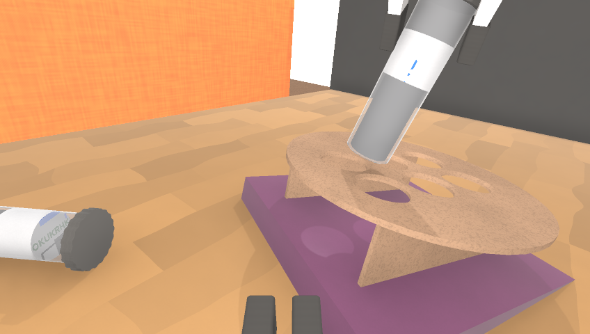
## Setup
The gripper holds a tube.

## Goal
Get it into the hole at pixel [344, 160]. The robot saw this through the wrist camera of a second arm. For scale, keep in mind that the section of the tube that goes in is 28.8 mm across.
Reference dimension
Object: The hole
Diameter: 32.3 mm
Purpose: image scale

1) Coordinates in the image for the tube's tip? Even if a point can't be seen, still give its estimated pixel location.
[366, 153]

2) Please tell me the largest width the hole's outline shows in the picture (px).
47

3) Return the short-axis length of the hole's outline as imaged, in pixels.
15

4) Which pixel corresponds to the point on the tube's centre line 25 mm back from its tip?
[385, 118]

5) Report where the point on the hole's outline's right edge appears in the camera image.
[367, 166]

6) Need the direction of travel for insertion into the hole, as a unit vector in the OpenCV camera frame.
[-0.17, 0.91, 0.37]

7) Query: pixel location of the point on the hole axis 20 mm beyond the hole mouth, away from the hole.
[351, 132]

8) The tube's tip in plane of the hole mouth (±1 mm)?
no

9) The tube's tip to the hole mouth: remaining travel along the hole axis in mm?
11.0 mm

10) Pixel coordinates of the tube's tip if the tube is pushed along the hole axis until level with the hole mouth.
[362, 168]

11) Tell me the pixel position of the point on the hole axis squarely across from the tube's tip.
[348, 145]

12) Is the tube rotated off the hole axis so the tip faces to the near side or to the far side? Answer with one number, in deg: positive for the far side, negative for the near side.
1

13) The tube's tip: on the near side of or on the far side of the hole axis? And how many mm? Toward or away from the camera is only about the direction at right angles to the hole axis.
7.0 mm to the near side

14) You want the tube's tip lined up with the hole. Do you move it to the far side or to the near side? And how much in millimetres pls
7.0 mm to the far side

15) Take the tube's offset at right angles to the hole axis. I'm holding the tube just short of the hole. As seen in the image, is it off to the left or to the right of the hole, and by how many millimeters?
To the right, 12.8 mm

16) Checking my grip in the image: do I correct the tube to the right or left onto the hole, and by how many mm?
Left, 12.8 mm

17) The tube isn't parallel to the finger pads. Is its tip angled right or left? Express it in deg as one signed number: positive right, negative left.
-12

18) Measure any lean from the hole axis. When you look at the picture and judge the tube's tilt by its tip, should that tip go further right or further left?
The tip should go further right.

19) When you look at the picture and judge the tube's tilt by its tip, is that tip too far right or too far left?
The tip is too far left.

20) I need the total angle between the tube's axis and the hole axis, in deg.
12
